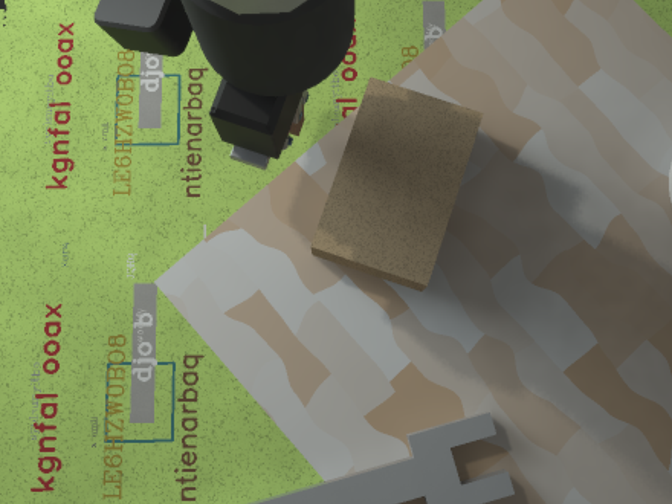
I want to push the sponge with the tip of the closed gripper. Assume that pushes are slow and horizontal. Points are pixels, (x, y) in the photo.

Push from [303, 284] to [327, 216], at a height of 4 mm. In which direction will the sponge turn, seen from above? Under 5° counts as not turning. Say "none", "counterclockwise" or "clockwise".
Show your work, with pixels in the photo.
In the photo, it goes mostly up.
The center of mass is at [396, 185]. Projected to the push's height, it's at [395, 189].
The push's line passes left of the center of mass.
Pushing up, left of the center of mass, turns it clockwise.
Answer: clockwise
